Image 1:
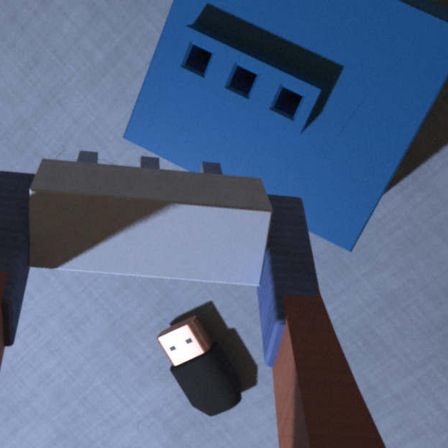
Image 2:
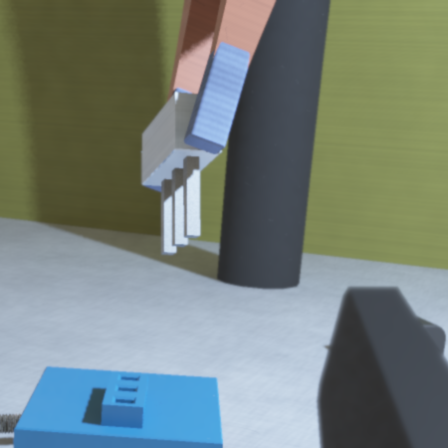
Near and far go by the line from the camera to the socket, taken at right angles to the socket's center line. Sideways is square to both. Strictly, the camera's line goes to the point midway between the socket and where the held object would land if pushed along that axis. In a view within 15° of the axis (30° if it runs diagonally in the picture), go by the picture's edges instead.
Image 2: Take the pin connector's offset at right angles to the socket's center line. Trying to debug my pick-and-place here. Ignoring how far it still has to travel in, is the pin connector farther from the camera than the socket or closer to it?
Closer

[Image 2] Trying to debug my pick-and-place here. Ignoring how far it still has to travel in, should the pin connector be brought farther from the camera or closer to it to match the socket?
Farther

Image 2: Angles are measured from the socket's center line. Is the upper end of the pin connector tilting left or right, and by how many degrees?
Left, 3 degrees

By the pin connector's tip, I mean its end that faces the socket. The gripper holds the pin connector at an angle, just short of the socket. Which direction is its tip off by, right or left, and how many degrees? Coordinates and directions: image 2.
Right, 3 degrees

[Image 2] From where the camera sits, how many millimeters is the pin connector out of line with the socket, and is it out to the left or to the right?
13 mm, to the right

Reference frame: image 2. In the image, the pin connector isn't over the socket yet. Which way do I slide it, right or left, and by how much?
Left, 13 mm

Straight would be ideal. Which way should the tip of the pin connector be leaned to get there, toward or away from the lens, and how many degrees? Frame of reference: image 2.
Away from the lens, 20°

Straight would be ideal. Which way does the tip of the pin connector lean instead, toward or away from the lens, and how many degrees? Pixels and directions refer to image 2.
Toward the lens, 20°
